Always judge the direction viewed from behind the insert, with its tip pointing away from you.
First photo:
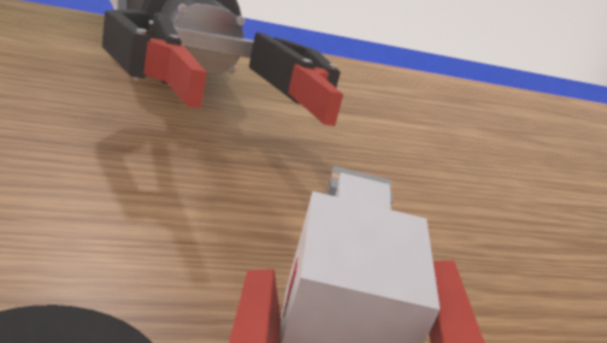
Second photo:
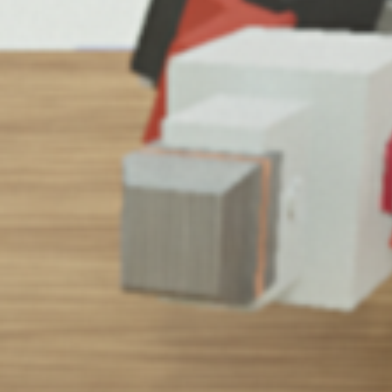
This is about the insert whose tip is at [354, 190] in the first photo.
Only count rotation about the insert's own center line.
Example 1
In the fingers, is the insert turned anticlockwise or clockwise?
Clockwise
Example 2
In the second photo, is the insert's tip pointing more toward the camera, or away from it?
Toward
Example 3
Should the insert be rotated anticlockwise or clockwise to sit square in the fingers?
Anticlockwise
